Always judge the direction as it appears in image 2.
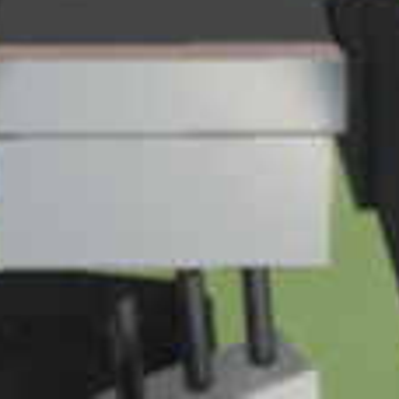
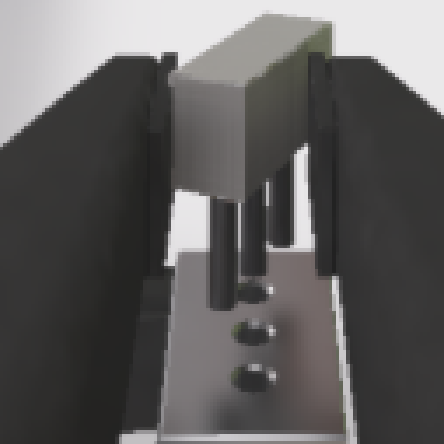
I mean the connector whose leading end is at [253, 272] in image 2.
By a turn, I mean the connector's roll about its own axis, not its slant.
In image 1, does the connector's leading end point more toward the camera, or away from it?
Toward

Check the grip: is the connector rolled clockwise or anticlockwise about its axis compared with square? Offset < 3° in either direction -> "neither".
Clockwise

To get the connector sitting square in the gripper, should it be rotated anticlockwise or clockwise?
Anticlockwise
